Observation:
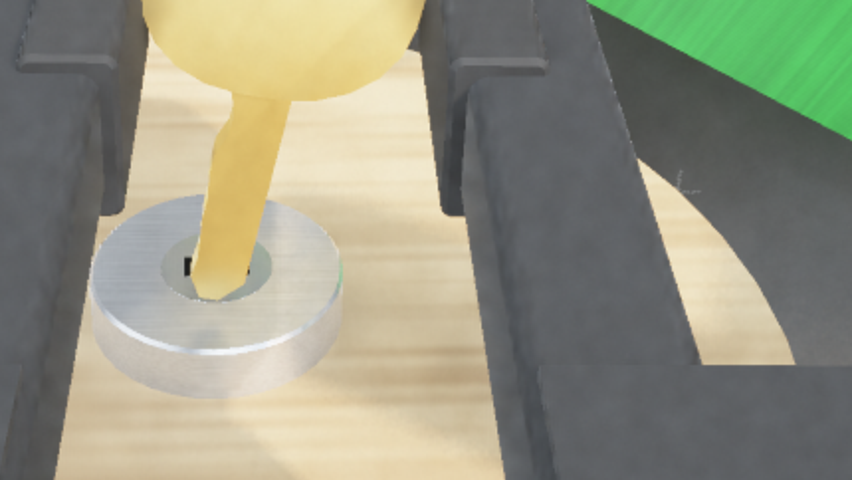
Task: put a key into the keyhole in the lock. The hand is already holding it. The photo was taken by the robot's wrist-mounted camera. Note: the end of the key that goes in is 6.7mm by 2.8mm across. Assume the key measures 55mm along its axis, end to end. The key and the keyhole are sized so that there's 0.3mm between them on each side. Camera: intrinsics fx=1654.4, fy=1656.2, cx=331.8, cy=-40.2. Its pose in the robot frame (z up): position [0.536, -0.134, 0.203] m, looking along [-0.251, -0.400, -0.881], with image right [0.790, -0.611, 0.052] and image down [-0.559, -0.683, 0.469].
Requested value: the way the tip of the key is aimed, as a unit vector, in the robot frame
[-0.76, -0.64, -0.12]
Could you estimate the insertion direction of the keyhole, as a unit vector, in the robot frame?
[-0.63, -0.78, 0.00]
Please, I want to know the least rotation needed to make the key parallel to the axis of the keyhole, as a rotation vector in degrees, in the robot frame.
[-6, 4, 11]
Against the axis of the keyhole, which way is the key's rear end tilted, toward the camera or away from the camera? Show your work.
If it were straight, the key would be seen about 51° from end-on
It's seen about 44° from end-on
Its rear end leans 51 - 44 = 7° toward the camera, so its tip points away from the camera
Answer: toward
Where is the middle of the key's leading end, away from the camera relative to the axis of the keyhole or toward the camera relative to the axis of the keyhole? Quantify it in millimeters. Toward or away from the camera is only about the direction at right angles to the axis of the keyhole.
8.3 mm toward
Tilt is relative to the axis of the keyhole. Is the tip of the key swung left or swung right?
It's swung left.
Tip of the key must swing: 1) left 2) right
2
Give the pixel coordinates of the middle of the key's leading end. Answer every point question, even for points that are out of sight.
[209, 289]
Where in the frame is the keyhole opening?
[216, 266]
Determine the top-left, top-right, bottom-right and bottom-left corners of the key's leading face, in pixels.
[200, 278], [219, 281], [217, 300], [199, 297]
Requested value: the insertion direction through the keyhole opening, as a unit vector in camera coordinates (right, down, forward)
[-0.02, 0.88, 0.47]
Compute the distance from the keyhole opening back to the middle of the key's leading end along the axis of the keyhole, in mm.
3.5
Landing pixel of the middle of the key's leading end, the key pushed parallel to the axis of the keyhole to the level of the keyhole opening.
[209, 314]
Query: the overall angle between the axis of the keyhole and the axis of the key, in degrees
13
